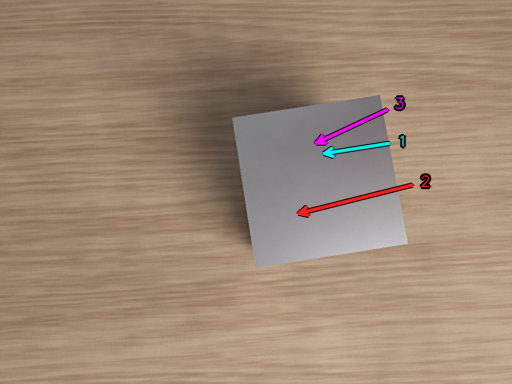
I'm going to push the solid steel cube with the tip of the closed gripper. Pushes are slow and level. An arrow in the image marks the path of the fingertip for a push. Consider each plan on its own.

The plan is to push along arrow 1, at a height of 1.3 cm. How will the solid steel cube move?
It slides, and turns counterclockwise by about 15° (seen from above).

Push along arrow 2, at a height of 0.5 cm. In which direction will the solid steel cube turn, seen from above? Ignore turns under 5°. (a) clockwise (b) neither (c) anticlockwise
a
